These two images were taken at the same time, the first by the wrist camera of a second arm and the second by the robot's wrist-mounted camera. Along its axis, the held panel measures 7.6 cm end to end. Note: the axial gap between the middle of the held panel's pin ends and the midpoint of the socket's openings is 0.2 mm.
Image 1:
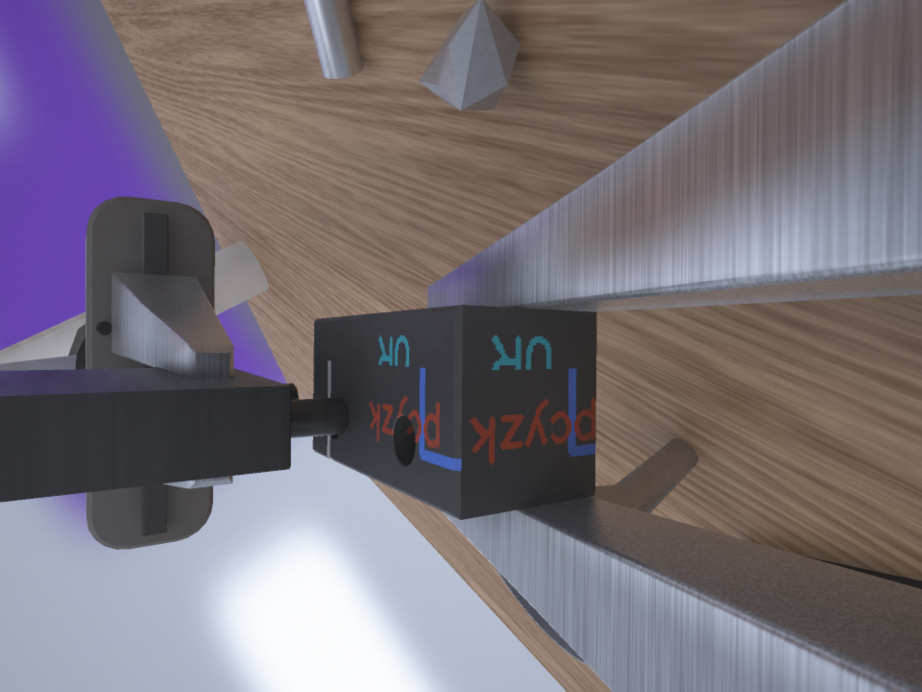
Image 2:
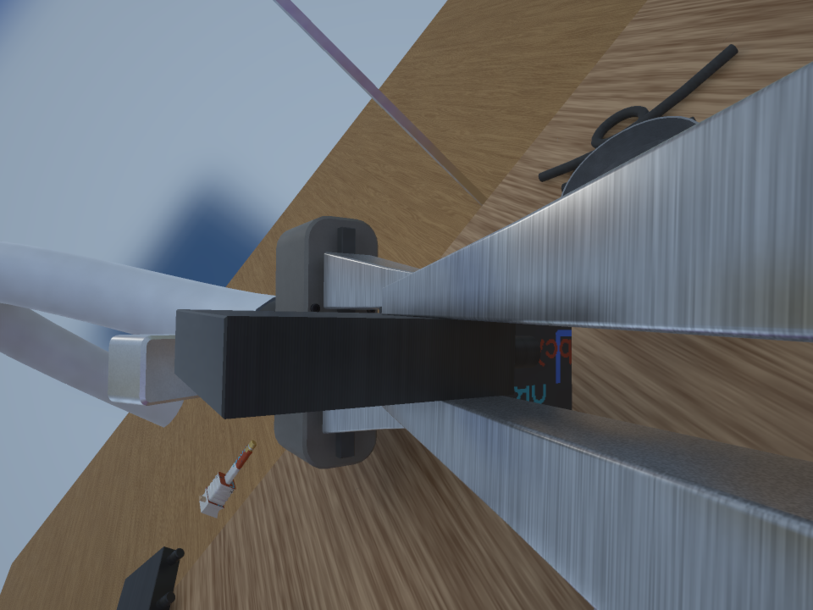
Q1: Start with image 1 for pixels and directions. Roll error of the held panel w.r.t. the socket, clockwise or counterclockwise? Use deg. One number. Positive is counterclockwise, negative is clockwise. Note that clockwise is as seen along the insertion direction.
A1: -2
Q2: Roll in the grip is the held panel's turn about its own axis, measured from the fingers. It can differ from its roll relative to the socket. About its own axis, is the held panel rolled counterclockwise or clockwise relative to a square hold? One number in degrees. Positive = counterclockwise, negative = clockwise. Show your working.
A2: Across its tip, its midline runs from (316, 421) to (316, 390)
Square in the fingers, that would run from (316, 421) to (316, 390)
So it's rolled about 0°
Answer: 0
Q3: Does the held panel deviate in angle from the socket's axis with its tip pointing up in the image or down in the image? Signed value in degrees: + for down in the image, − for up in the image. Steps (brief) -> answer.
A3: Tip at (316, 405)
50 mm back along its center line: (71, 419)
If it were straight, that would be at (71, 417)
The difference has a component of 2.2 px down in the image
At about 5.07 px/mm, that's 2.2 / 5.07 = 0.4 mm
Its back end leans asin(0.4 / 50) = 0° that way
Answer: 0
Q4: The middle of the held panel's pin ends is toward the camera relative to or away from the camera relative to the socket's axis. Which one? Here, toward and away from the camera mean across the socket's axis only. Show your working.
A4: Image 1: tip at (316, 405), socket at (364, 428)
Image 2: tip at (485, 346), socket at (428, 335)
Let g be the gap along the axis, d the offset away from image 1's camera, and s the offset downward in image 1
s ≈ -5.6 mm
In image 1 it looks 11.3 mm out along the axis: 0.92 g + 0.4 d + 0.01 s = 11.3
In image 2 it looks -15.7 mm out along the axis: 0.83 g - 0.55 d + 0.05 s = -15.7
Solving: g = 0.1 mm, d = 28.2 mm
Answer: Away
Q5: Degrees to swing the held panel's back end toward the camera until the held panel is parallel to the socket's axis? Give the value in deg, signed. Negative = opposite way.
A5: 0
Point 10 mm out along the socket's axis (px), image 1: (316, 432)
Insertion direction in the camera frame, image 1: [0.84, 0.01, 0.54]
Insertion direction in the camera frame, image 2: [0.85, 0.02, 0.52]
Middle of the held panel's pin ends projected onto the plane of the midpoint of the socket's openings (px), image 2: (486, 346)
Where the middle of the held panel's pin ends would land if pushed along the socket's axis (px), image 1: (317, 405)
